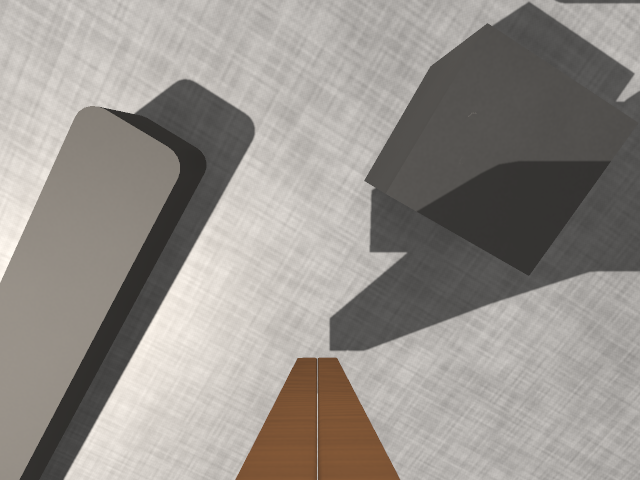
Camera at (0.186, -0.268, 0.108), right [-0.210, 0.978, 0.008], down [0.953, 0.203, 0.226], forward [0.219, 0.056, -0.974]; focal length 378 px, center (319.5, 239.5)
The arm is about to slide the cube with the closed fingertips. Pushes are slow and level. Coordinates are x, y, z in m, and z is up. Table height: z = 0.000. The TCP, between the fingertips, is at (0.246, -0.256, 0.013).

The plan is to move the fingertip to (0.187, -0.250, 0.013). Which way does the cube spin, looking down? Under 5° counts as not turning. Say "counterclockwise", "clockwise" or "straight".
clockwise

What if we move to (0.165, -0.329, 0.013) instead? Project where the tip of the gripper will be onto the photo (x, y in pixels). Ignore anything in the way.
(73, 2)
